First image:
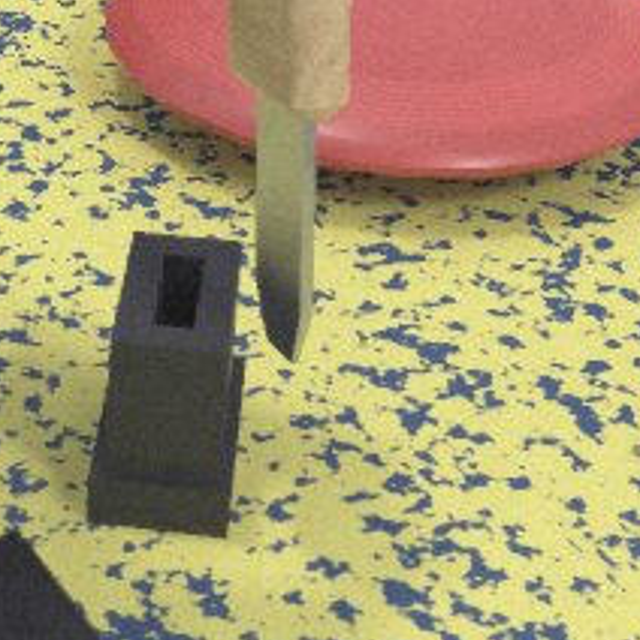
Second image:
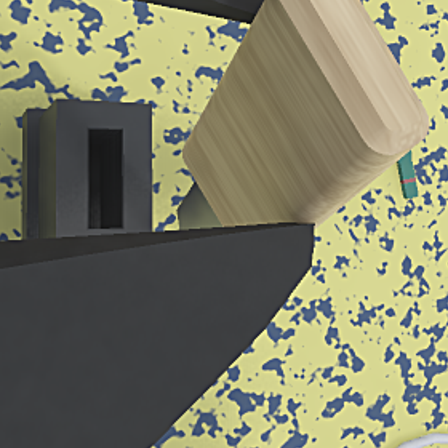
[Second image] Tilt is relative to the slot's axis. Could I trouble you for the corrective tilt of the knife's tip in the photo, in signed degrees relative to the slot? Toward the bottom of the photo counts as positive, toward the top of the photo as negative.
-10°
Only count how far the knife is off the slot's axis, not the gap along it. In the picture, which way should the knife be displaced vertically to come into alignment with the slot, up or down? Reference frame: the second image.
Up
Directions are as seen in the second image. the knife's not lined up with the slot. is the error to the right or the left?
to the right
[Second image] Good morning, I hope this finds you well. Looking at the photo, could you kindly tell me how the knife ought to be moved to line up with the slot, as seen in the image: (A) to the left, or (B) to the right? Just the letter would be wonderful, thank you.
A
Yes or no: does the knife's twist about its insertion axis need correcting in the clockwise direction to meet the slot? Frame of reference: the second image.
Yes
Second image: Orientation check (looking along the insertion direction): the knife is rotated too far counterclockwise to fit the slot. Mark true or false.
True
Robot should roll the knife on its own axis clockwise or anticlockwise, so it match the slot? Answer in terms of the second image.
clockwise
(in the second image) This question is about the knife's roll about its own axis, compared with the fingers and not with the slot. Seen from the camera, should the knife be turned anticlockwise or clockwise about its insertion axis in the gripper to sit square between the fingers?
Clockwise
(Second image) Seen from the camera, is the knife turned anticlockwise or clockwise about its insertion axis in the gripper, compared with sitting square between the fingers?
Anticlockwise
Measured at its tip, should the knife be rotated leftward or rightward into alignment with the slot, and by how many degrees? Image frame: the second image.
Leftward, 5°
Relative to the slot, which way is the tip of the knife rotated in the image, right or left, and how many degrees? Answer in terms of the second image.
Right, 5 degrees
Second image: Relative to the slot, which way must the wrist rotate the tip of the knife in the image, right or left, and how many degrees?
Left, 5 degrees
